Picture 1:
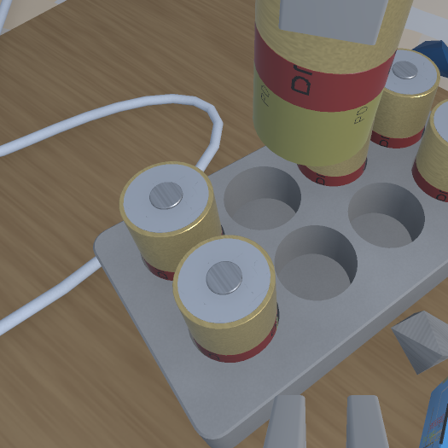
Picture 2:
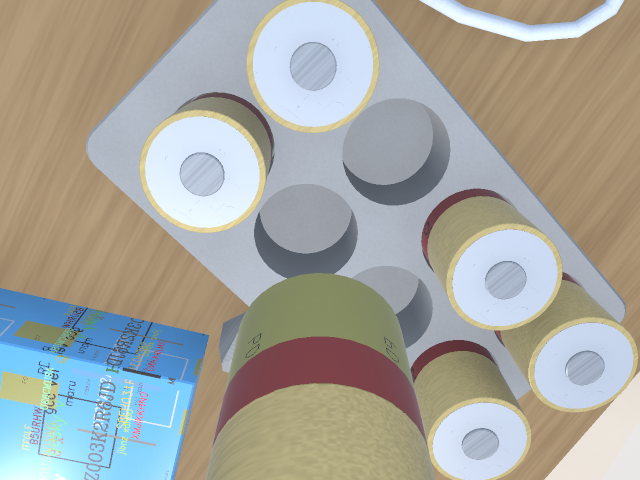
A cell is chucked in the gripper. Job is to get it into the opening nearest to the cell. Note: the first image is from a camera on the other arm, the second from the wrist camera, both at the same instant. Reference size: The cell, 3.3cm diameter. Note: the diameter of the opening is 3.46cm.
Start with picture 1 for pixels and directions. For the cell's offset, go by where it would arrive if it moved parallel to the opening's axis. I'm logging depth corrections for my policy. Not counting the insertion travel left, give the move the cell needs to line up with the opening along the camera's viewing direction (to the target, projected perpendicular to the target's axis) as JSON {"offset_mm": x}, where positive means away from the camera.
{"offset_mm": -2.6}
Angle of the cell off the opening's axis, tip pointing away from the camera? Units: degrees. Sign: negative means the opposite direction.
2
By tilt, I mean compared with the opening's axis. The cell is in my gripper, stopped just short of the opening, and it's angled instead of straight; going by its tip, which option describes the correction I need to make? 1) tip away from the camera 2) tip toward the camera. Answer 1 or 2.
2
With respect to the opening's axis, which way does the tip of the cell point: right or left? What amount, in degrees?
left, 4 degrees
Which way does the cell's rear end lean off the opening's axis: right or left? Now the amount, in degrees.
right, 4 degrees
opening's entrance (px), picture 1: [316, 261]
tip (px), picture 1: [312, 119]
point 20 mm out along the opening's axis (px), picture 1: [318, 237]
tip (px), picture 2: [320, 345]
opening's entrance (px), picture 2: [306, 234]
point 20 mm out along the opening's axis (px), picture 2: [306, 256]
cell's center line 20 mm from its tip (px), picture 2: [320, 412]
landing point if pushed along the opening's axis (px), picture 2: [313, 219]
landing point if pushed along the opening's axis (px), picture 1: [304, 254]
